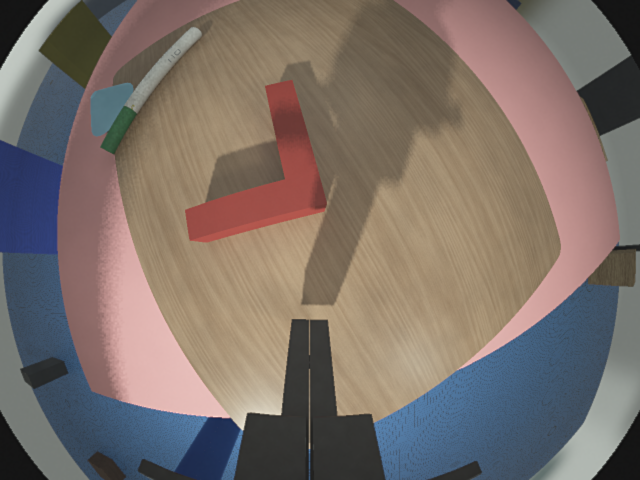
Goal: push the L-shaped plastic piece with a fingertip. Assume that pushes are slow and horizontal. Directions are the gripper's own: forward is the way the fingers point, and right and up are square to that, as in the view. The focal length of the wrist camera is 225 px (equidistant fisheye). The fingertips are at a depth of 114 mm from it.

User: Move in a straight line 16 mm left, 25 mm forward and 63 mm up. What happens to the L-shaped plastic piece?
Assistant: It slides along with almost no turn.
